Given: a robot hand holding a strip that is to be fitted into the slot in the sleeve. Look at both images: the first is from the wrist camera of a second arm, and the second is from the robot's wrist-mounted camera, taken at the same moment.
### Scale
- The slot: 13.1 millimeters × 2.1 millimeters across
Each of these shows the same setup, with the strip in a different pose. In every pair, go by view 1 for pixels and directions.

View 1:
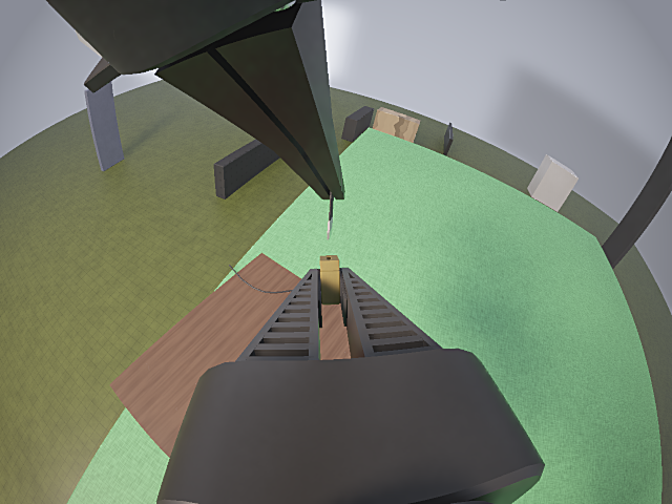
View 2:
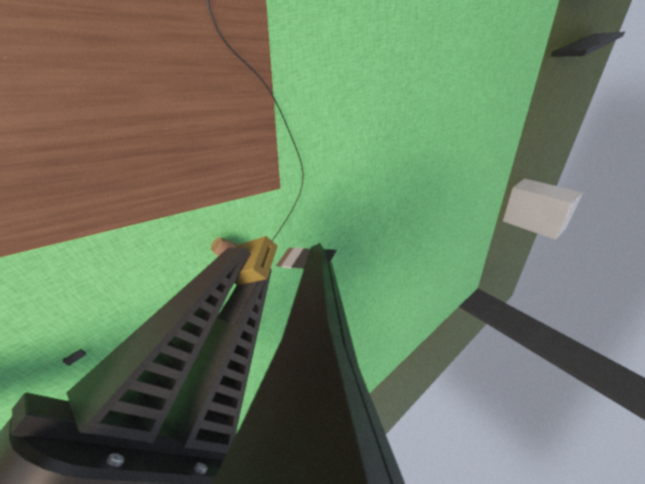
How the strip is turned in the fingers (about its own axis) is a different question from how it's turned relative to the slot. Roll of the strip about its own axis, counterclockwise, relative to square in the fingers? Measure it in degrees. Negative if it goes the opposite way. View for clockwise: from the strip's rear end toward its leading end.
6
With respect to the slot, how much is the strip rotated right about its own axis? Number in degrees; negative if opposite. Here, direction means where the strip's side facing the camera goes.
-10
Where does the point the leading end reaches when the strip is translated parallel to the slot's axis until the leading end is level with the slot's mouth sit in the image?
(330, 258)
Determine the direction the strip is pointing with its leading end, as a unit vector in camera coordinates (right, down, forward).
[-0.07, 0.94, 0.34]

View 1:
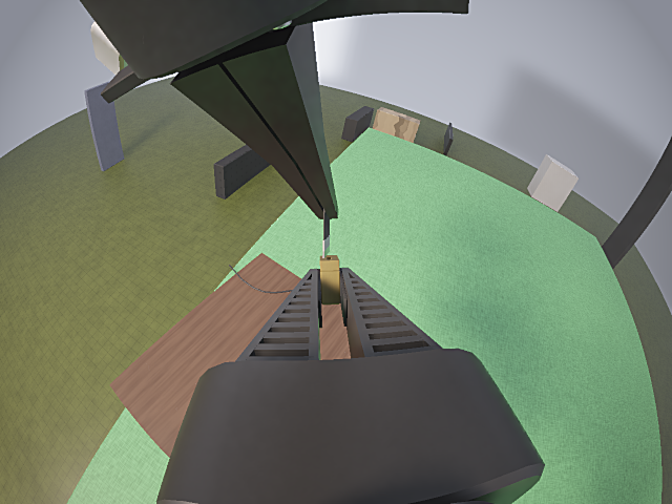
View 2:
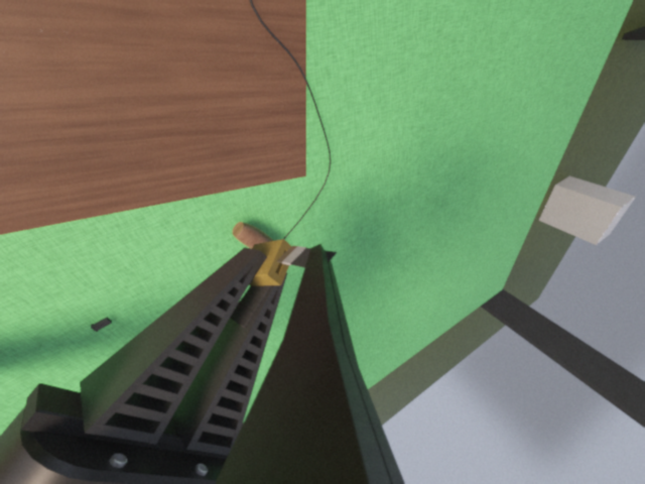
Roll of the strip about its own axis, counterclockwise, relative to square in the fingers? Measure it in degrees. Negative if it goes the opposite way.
-1
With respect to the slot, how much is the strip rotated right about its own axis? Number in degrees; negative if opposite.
-16
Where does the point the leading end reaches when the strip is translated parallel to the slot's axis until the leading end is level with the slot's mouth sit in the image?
(326, 256)
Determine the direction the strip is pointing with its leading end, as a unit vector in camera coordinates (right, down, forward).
[-0.03, 0.95, 0.32]
